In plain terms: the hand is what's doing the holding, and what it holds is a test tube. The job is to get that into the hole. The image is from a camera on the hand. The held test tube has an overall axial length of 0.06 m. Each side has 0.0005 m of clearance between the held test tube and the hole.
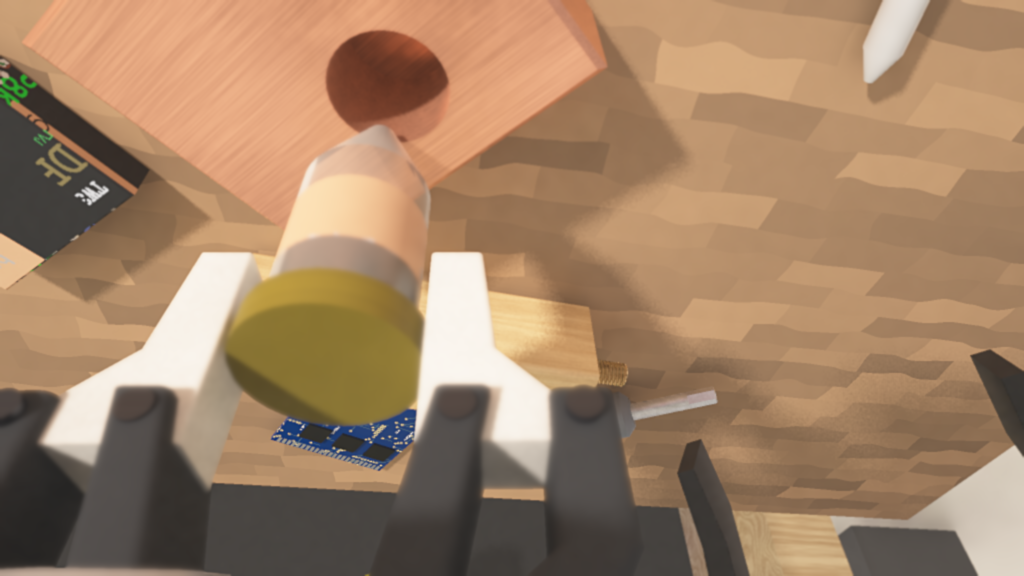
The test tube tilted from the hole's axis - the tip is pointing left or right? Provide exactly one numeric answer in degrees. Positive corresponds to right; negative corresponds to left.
1
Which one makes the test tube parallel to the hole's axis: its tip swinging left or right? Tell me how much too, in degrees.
left, 1 deg
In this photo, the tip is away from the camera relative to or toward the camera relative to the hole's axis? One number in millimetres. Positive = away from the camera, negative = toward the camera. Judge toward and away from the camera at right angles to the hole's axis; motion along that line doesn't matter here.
10.7
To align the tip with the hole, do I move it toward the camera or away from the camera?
toward
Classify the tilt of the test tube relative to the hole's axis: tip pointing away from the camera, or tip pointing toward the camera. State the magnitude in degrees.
away, 1 deg
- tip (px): [381, 137]
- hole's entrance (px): [388, 90]
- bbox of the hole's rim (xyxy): [325, 30, 450, 142]
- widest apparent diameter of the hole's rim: 128 px
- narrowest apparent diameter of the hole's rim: 109 px
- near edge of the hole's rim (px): [399, 32]
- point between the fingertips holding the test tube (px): [348, 281]
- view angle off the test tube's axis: 33 deg
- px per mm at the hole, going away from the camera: 4.6
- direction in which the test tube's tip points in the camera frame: [-0.02, -0.71, 0.71]
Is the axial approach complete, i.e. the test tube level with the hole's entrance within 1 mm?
yes
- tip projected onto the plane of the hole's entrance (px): [381, 136]
